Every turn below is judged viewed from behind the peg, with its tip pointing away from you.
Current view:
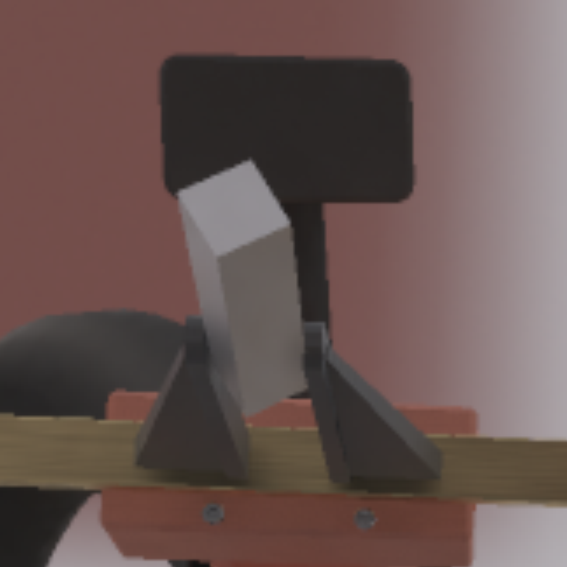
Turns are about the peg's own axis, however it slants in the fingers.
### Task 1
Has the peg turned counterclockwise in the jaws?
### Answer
no
